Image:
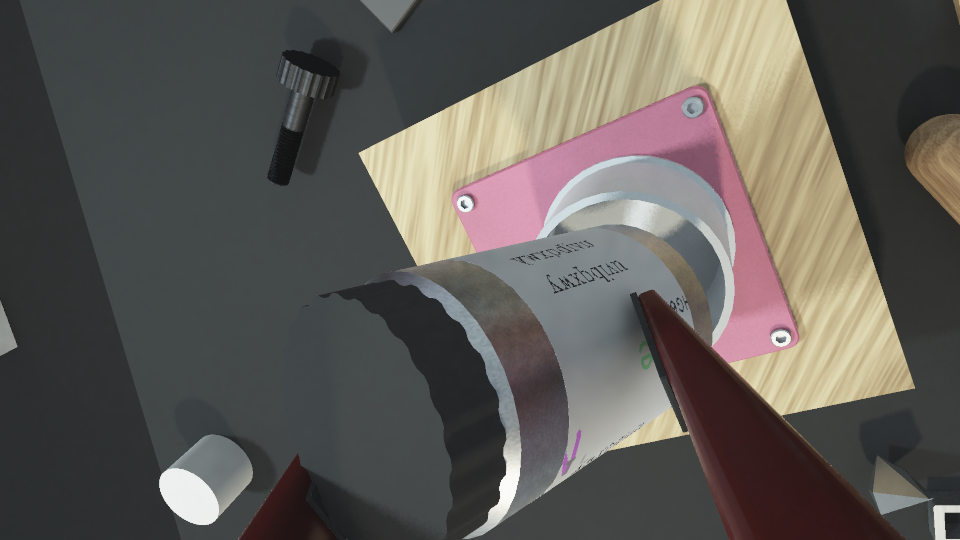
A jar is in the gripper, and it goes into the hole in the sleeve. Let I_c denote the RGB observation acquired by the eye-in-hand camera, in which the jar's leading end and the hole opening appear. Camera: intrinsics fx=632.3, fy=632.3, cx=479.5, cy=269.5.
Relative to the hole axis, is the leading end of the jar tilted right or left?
right
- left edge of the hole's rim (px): [533, 269]
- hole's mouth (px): [624, 290]
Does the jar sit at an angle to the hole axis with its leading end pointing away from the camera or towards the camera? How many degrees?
4° away
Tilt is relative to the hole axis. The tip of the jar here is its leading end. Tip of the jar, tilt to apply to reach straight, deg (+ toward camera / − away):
4°
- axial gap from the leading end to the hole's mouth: 12.3 mm
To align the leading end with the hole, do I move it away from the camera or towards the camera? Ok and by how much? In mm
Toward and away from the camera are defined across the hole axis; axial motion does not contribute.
2.4 mm towards
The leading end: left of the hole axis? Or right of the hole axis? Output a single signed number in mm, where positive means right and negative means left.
1.3
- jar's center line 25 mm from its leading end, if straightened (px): [612, 365]
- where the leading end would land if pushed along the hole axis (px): [627, 299]
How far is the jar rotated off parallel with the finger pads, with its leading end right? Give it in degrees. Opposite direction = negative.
32
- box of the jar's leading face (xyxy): [552, 231, 707, 403]
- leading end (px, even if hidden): [623, 318]
